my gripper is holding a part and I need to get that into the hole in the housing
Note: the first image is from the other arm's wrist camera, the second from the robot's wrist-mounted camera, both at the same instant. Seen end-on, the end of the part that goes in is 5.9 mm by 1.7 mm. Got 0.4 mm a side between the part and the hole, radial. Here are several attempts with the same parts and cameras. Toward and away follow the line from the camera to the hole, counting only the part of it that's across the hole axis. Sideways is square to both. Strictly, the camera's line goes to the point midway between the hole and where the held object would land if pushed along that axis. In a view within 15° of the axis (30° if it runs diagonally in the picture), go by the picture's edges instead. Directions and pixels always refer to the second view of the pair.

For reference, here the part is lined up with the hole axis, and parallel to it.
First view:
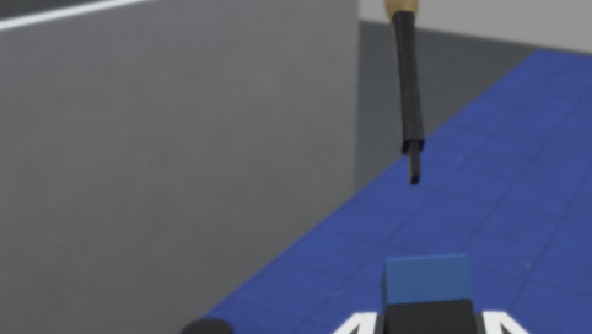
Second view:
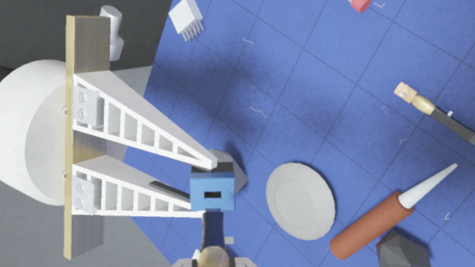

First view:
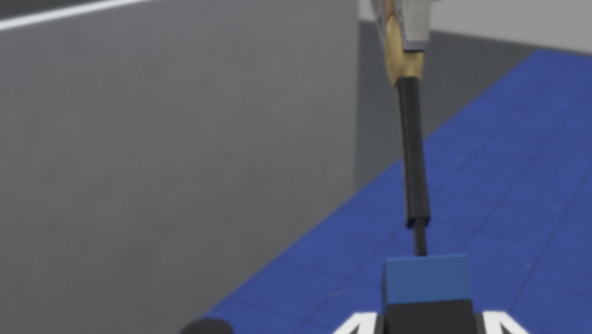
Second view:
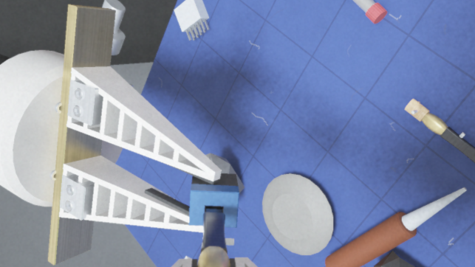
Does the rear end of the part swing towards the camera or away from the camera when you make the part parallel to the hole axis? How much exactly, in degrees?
0°

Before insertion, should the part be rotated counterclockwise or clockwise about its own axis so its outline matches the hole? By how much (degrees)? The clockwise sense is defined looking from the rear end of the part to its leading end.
0°

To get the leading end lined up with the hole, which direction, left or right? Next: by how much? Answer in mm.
0.0 mm

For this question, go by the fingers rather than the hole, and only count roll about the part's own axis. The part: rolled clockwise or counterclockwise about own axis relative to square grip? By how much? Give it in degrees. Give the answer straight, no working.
4° clockwise

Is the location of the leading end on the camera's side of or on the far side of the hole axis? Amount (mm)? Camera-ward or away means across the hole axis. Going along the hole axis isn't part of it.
0.0 mm
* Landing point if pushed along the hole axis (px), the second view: (213, 209)
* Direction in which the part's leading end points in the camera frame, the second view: [-0.03, -0.18, 0.98]

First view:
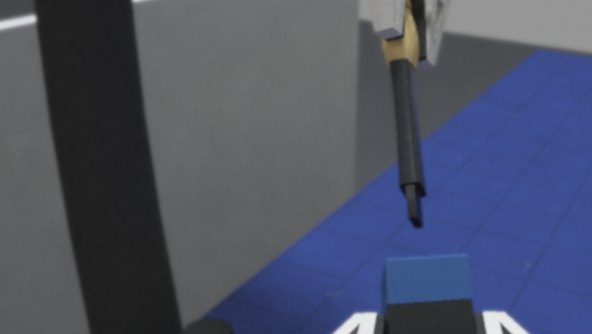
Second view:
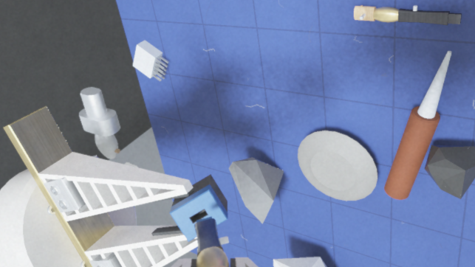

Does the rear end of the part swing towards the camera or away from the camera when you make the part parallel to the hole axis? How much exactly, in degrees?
4° away

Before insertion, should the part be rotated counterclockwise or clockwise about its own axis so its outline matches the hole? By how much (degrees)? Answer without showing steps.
17° counterclockwise

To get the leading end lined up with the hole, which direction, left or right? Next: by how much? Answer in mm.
2.5 mm left

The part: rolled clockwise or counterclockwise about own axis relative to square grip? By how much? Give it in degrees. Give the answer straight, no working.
14° counterclockwise

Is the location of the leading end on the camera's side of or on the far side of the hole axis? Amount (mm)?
2.1 mm to the camera's side
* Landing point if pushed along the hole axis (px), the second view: (205, 211)
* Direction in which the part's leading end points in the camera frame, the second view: [-0.10, -0.09, 0.99]

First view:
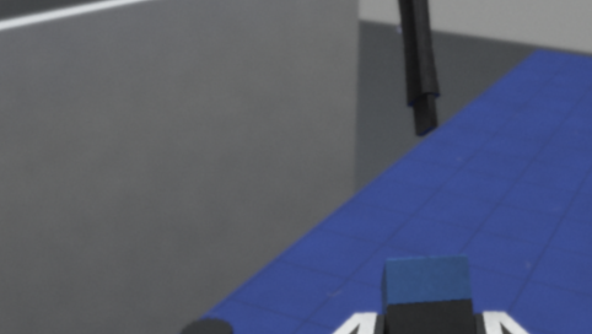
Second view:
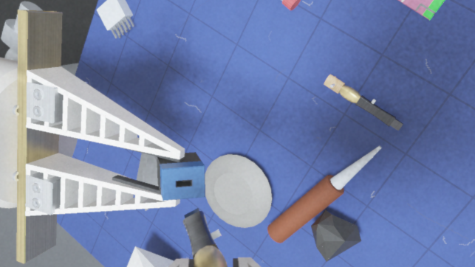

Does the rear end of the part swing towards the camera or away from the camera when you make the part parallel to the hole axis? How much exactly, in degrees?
2° away

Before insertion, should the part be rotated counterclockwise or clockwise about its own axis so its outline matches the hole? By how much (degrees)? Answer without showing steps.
25° clockwise

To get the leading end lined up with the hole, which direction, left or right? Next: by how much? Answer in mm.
2.0 mm right

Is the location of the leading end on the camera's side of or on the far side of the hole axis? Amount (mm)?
2.4 mm to the far side
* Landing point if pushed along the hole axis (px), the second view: (182, 190)
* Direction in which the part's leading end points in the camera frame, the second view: [-0.20, -0.16, 0.97]

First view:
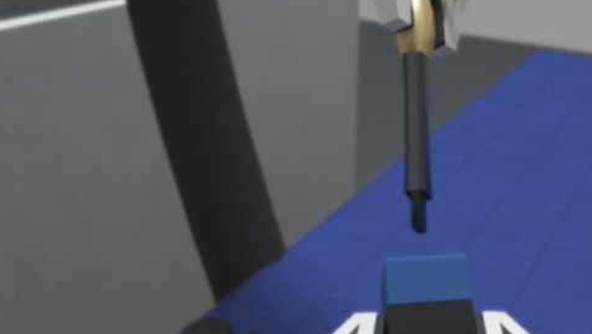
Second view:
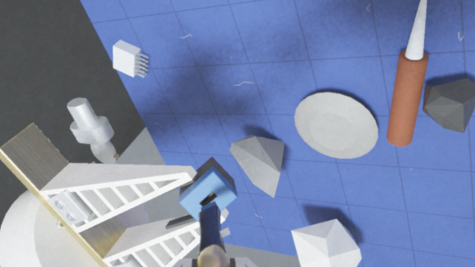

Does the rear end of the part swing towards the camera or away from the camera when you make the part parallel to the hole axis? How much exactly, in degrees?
4° towards

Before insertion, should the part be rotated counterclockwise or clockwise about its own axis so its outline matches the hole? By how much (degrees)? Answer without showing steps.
17° counterclockwise

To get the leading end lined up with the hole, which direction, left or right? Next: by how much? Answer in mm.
0.1 mm left

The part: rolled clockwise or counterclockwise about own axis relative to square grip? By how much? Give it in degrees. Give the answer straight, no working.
25° counterclockwise

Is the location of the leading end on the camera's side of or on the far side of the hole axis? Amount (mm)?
0.1 mm to the camera's side
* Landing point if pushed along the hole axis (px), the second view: (208, 199)
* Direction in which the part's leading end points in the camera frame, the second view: [-0.06, -0.23, 0.97]

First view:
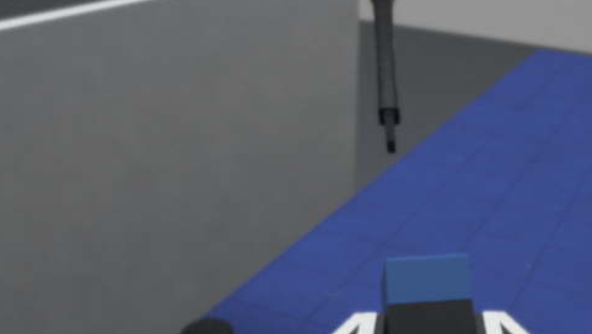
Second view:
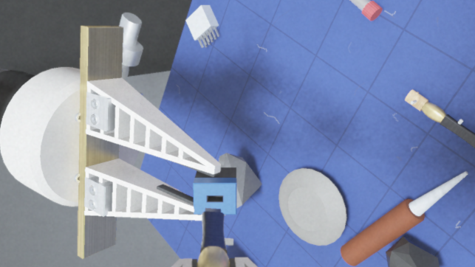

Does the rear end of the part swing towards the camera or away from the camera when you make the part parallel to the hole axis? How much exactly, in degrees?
0°

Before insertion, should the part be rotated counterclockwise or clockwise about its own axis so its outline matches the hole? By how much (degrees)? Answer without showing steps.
5° counterclockwise

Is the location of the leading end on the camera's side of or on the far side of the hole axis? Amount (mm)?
4.2 mm to the camera's side
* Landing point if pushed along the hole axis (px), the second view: (215, 189)
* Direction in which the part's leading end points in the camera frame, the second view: [-0.03, -0.19, 0.98]
